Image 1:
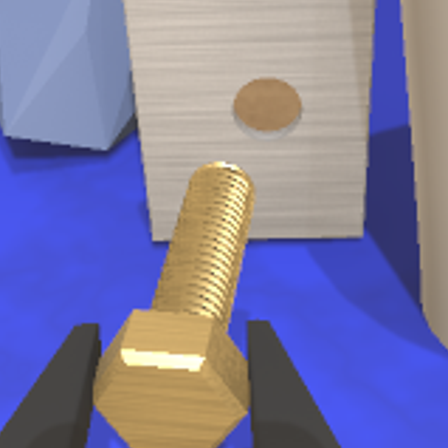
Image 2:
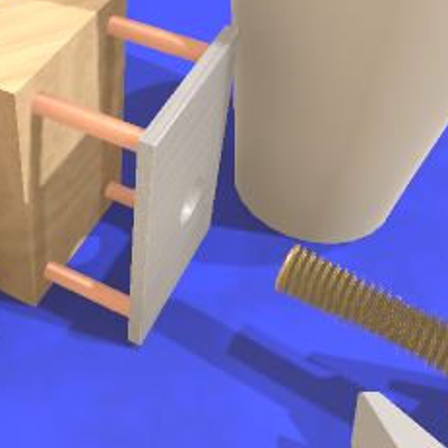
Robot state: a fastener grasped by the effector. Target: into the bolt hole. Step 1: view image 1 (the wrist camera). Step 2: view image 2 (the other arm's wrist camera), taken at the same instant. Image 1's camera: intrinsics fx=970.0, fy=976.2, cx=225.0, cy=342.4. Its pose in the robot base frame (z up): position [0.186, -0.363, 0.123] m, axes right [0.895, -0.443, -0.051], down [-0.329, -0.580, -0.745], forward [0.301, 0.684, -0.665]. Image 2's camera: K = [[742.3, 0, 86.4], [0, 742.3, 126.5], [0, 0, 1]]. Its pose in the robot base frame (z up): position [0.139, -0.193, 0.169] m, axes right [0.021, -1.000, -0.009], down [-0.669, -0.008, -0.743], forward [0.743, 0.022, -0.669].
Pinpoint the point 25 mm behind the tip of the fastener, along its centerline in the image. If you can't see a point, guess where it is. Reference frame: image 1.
[198, 281]
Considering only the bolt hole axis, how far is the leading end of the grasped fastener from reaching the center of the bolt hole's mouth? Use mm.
27 mm
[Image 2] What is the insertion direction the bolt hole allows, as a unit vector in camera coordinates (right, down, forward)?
[-0.87, -0.33, 0.38]
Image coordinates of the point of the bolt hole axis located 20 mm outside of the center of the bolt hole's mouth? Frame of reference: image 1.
[266, 166]
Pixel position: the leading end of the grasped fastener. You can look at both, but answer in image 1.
[222, 190]
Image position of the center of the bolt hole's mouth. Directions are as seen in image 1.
[267, 110]
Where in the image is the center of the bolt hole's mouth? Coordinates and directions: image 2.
[191, 200]
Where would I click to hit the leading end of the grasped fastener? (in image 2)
[285, 266]
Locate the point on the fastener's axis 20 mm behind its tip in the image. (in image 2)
[371, 309]
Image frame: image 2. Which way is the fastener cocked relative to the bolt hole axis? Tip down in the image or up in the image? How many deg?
4° up
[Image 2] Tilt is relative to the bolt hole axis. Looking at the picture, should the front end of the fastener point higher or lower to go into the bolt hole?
lower
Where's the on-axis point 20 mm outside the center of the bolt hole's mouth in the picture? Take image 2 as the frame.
[269, 231]
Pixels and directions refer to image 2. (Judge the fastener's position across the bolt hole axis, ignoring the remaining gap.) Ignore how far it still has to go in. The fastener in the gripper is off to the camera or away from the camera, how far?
To the camera, 4 mm.
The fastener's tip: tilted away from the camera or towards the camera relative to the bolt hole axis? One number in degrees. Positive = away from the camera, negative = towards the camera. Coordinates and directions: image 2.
+4
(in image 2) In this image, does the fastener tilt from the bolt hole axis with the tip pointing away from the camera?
yes
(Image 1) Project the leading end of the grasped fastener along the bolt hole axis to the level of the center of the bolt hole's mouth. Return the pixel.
[228, 113]
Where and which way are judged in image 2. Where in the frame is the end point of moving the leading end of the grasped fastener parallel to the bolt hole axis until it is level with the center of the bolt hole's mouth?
[178, 222]
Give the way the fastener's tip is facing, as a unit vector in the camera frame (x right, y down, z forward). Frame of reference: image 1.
[0.14, -0.66, 0.73]
